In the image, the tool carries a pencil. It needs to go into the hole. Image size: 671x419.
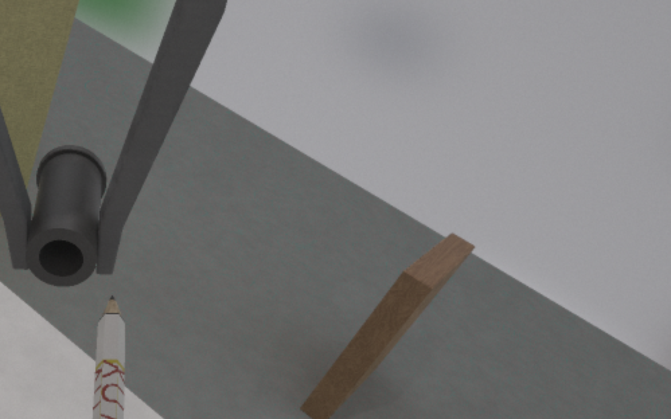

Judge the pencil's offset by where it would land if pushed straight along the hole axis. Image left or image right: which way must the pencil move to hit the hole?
Image left

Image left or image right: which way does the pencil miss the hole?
Image right

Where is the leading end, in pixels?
(112, 296)

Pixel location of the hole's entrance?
(61, 258)

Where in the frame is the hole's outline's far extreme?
(60, 276)

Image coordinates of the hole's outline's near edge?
(62, 240)

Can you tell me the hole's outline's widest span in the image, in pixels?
45

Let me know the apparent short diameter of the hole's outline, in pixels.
36

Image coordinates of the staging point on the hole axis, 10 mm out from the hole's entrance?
(58, 279)

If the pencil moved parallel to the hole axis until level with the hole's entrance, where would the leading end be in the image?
(113, 261)
